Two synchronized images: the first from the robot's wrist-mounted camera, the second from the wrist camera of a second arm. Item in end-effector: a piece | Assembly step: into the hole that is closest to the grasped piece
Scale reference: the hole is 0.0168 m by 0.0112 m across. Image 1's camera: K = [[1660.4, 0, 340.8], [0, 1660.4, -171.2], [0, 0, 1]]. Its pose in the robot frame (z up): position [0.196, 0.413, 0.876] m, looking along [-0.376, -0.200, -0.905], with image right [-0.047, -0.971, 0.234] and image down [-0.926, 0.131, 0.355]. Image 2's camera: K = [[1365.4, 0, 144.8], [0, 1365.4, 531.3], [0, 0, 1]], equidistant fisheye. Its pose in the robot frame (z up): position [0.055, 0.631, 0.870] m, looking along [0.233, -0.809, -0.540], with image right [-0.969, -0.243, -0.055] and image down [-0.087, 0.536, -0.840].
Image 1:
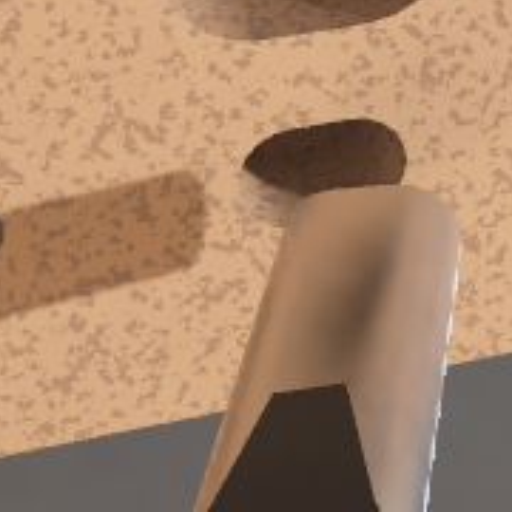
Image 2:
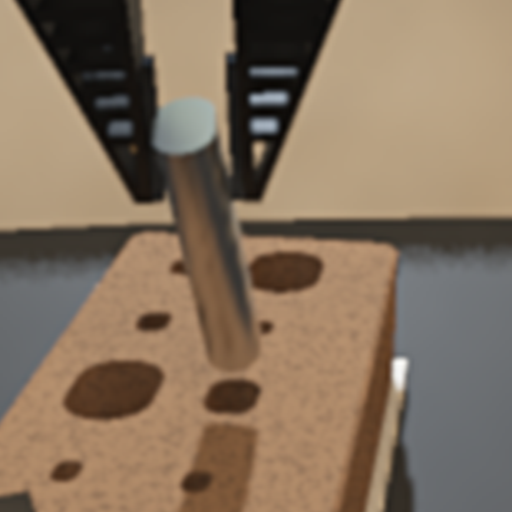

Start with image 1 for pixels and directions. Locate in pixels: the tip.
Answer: x=371, y=239

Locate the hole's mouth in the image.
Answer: x=323, y=173

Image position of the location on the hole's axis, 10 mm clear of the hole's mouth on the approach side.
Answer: x=347, y=233

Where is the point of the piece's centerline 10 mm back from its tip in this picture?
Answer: x=357, y=304

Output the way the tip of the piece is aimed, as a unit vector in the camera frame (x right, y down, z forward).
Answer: [0.14, -0.32, 0.94]

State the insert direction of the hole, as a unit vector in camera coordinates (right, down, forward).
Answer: [-0.23, -0.36, 0.90]

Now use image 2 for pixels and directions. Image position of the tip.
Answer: x=233, y=342

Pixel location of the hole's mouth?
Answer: x=232, y=396

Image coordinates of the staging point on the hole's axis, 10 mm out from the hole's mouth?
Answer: x=230, y=352

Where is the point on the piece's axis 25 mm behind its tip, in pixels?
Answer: x=213, y=252

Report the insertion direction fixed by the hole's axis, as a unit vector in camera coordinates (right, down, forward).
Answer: [0.05, 0.84, 0.54]

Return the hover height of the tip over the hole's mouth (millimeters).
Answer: 11.2

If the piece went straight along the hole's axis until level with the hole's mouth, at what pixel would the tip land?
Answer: x=235, y=392

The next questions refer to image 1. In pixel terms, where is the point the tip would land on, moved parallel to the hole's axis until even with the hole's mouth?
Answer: x=342, y=172

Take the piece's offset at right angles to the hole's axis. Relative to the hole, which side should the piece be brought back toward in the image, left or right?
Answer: Left

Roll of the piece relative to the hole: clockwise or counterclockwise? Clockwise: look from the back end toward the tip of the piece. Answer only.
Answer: counterclockwise

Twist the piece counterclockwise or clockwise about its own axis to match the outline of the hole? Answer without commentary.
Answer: clockwise

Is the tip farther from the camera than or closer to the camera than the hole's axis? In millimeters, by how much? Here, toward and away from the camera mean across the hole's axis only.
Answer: 0.8 mm farther

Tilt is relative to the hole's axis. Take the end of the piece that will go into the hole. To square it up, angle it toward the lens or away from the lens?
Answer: Toward the lens

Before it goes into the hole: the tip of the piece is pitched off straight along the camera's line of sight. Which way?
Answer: Away from the lens

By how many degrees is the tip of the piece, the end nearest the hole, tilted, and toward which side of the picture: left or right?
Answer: 20° to the right

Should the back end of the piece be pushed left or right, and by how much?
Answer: Right, 20°

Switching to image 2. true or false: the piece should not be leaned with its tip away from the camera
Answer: true

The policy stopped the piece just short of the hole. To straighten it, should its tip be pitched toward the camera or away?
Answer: Its tip should be pitched toward the camera.
